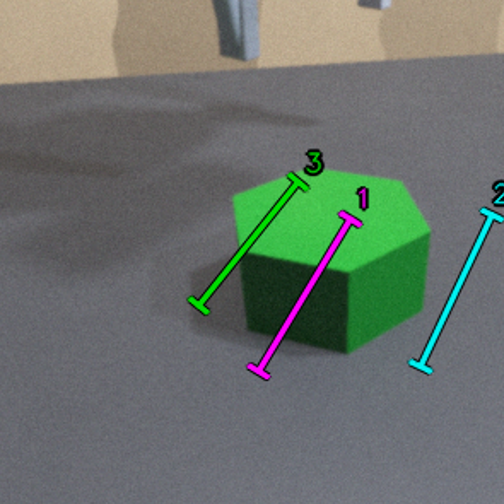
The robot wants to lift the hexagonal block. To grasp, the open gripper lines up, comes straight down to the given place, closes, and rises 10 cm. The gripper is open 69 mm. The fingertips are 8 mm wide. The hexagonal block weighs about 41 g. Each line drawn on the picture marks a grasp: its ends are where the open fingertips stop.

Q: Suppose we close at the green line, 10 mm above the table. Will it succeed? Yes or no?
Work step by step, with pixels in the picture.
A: Open fingertips: (198, 305) and (298, 181)
Way in: clear.
The fingers overlap it by 15 mm from their tips.
They meet a corner or a slope.
That's too steep for friction to hold.
Answer: No
